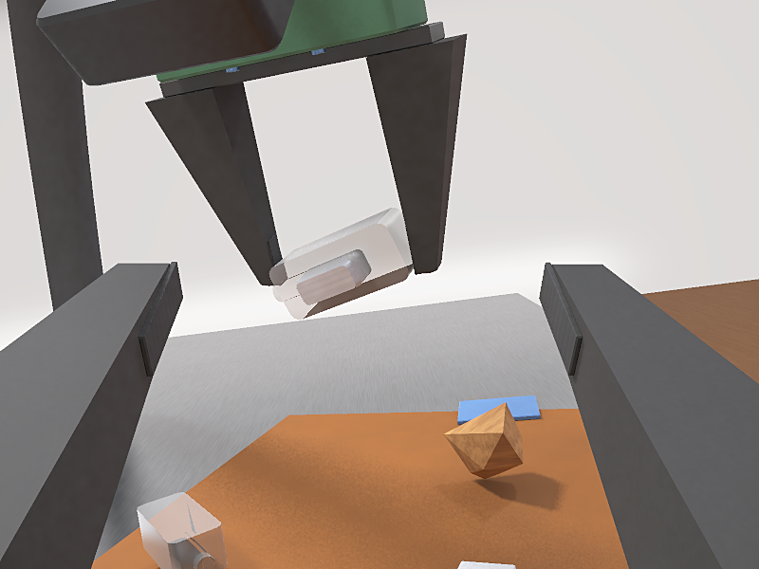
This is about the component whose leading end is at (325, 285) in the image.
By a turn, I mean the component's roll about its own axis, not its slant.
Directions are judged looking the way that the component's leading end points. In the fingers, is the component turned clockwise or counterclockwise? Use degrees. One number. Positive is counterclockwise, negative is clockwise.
-16.0

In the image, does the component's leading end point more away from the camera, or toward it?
Toward
